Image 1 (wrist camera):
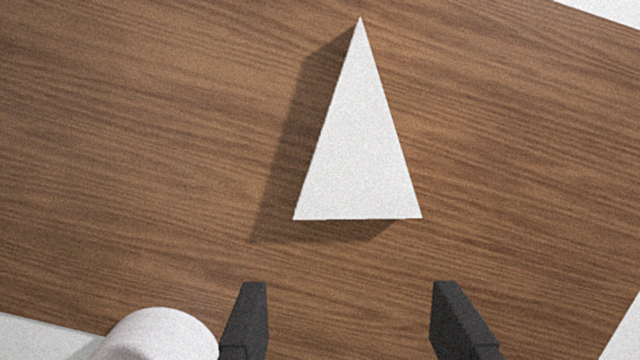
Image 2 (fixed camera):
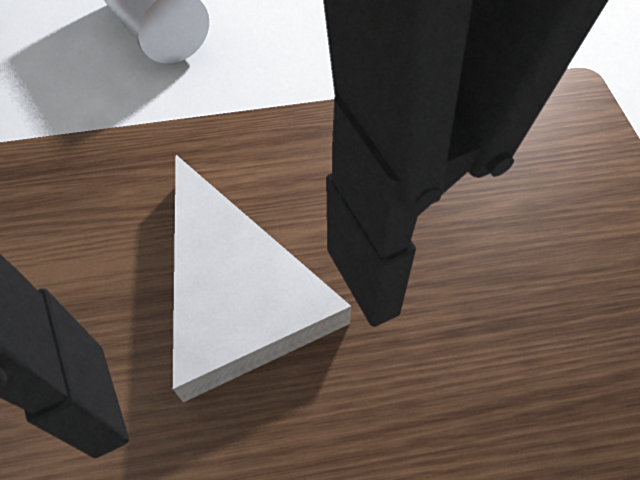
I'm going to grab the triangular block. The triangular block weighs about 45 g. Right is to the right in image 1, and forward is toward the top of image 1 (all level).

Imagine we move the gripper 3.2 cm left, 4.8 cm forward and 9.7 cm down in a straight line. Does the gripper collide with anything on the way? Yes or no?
Yes
